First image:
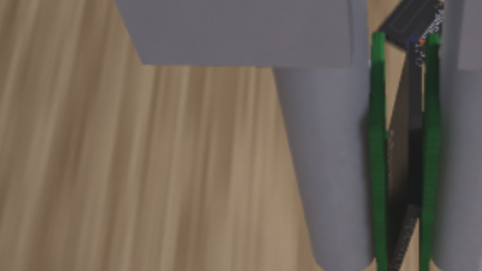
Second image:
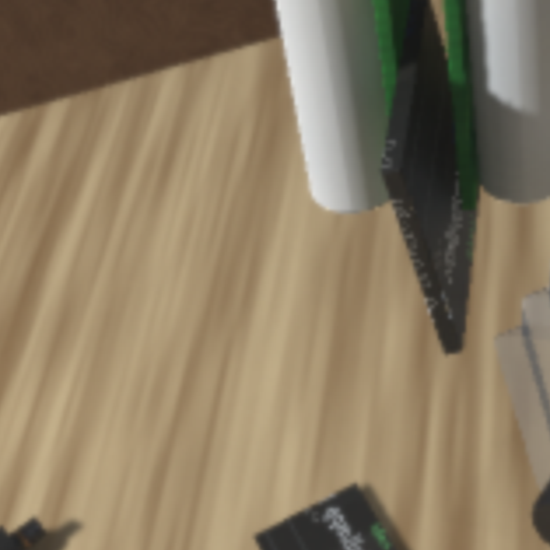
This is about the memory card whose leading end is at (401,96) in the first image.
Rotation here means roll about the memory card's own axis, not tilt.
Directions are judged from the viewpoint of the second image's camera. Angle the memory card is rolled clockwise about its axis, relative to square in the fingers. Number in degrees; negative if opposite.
-10

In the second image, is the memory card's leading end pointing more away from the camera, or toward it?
toward

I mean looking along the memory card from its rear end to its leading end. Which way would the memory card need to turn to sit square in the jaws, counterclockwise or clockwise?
counterclockwise

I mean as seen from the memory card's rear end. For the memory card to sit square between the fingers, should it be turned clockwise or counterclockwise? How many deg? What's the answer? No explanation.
counterclockwise, 10°
